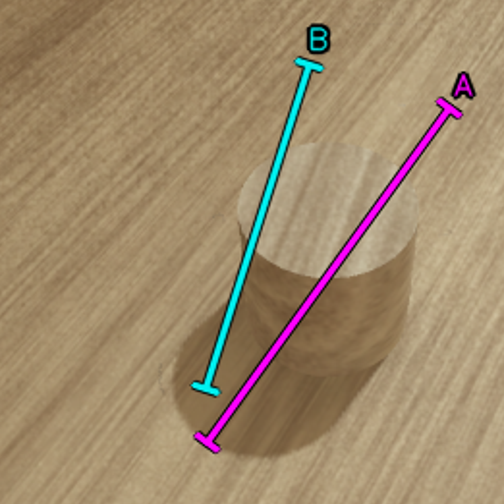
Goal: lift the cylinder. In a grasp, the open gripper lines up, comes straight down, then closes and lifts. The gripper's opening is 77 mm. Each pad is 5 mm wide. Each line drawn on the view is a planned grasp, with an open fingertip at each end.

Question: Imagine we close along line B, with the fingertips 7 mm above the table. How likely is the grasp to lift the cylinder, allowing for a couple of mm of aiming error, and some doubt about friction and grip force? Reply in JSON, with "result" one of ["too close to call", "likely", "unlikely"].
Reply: {"result": "unlikely"}
